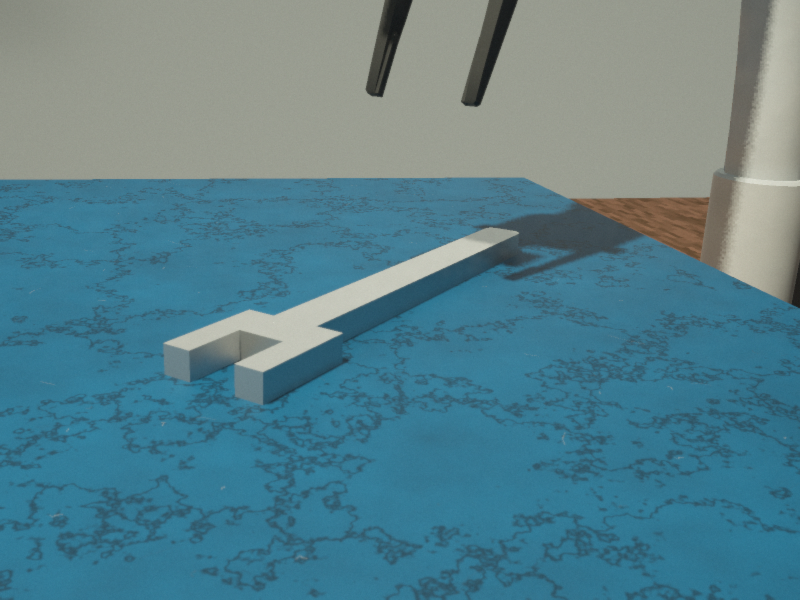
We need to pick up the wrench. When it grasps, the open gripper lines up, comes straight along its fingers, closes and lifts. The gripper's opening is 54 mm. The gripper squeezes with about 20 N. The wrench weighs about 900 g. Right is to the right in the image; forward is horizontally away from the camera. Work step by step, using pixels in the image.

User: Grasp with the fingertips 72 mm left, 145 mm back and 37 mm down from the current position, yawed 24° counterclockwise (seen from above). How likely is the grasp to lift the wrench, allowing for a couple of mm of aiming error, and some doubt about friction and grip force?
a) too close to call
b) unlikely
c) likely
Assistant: Open fingertips: (182, 212) and (309, 223)
Their height above the table: 69 mm
Way in: clear.
Between the pads: nothing. They close 59 mm short of it.
Answer: b
